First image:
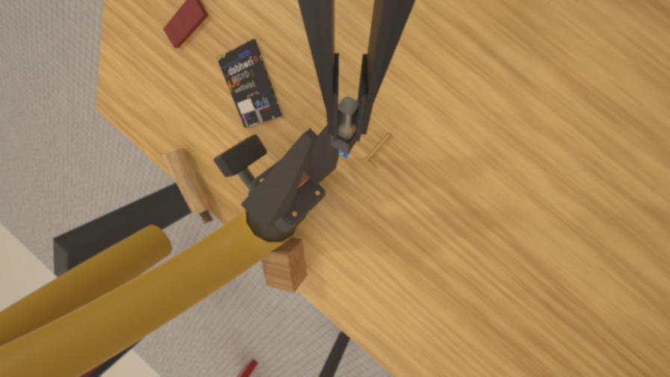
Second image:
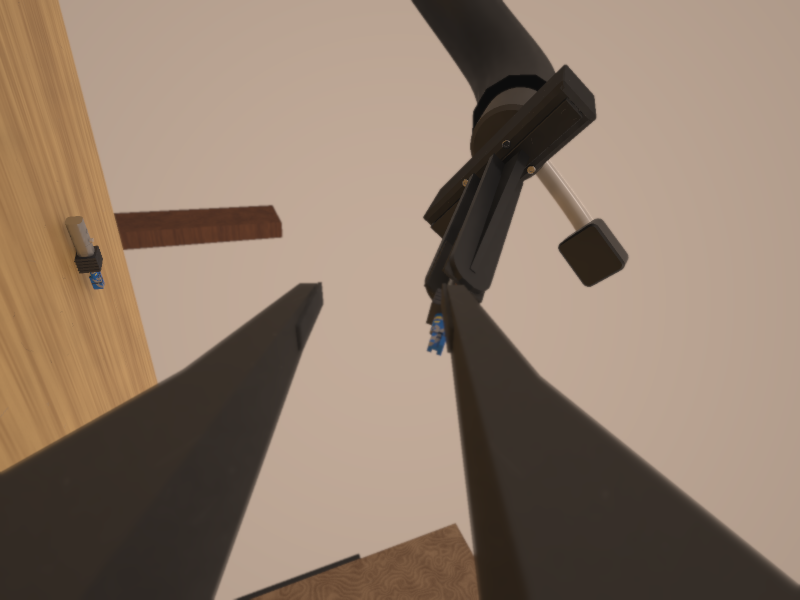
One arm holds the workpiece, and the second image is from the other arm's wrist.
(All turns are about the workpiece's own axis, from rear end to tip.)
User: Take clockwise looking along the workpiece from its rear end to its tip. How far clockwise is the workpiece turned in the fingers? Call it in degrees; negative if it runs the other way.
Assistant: 29.3
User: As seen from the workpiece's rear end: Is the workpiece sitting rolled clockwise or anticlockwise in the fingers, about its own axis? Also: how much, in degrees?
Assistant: 29.3° clockwise
